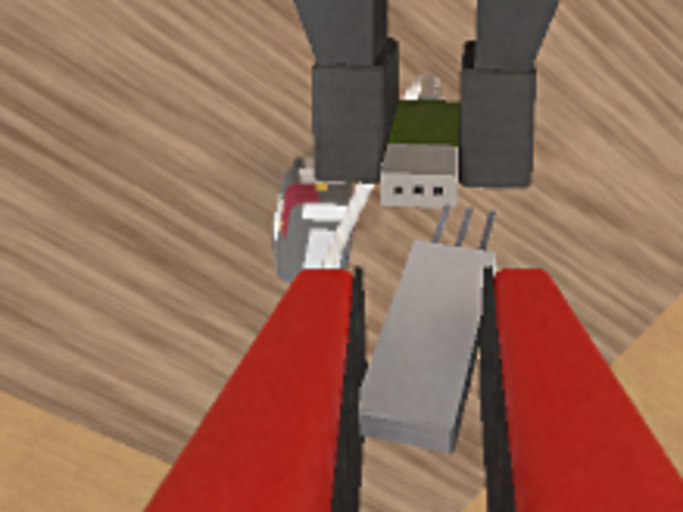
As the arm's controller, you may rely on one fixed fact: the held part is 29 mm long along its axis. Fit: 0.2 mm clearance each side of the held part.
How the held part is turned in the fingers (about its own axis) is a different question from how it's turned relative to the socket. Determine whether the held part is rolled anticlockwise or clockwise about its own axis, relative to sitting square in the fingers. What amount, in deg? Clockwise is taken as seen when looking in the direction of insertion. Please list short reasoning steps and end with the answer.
Across its leading end, its midline runs from (444, 206) to (496, 213)
Square in the fingers, that would run from (444, 205) to (496, 214)
So it's rolled about 2° anticlockwise
So: Anticlockwise, 2°
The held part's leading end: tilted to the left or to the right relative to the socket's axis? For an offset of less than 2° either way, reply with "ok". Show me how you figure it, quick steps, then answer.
Leading end at (470, 210)
20 mm back along its center line: (427, 352)
If it were straight, that would be at (466, 323)
The difference has a component of 36.2 px to the left
At about 11.01 px/mm, that's 36.2 / 11.01 = 3.3 mm
Its tail end leans asin(3.3 / 20) = 9° that way, so its leading end points to the right
So: Right
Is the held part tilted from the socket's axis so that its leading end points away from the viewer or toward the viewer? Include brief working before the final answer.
Leading end at (470, 210)
20 mm back along its center line: (427, 352)
If it were straight, that would be at (466, 323)
The difference has a component of 38.3 px away from the viewer
At about 9.09 px/mm, that's 38.3 / 9.09 = 4.2 mm
Its tail end leans asin(4.2 / 20) = 12° that way, so its leading end points toward the viewer
So: Toward
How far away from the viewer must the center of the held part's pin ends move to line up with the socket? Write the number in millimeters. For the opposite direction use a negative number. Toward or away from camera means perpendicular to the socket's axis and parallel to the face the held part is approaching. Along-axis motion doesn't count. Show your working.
Leading end at (470, 210), socket at (418, 190)
Gap along the axis ≈ 11.4 mm
Pushed straight in, it lands at (471, 163)
Its miss has a component of 32.4 px toward the viewer
Scale that way ≈ 7.15 px/mm
Offset = 32.4 / 7.15 = 4.5 mm
So: 4.5
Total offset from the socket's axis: 7.8 mm
